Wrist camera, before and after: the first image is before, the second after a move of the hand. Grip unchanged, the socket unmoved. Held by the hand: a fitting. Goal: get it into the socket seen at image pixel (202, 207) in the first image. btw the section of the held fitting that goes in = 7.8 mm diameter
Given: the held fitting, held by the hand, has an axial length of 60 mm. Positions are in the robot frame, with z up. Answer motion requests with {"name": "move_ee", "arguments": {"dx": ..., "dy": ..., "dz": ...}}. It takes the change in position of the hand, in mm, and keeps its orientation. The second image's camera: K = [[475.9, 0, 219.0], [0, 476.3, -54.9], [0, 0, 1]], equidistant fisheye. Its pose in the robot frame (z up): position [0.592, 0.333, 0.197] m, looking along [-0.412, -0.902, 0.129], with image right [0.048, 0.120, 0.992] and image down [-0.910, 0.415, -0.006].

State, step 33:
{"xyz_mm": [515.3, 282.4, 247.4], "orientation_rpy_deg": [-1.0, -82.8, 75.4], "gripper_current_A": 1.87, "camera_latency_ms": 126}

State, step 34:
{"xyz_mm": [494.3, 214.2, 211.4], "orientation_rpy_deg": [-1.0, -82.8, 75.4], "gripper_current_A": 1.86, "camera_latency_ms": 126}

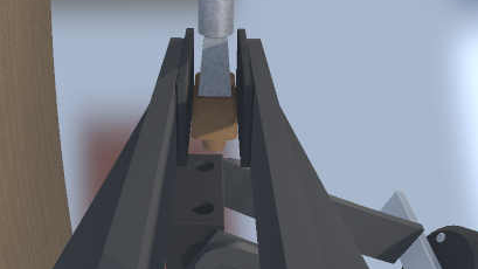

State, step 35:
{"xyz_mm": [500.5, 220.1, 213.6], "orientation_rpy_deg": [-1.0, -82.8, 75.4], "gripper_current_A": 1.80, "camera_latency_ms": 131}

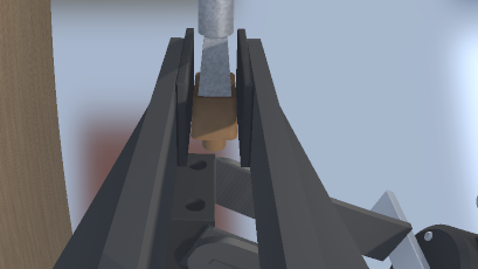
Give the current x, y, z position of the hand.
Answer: [500.5, 220.1, 213.6]

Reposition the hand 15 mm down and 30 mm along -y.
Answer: {"name": "move_ee", "arguments": {"dx": 0.0, "dy": -30.0, "dz": -15.0}}

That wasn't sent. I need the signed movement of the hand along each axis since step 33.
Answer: [-14.8, -62.3, -33.8]
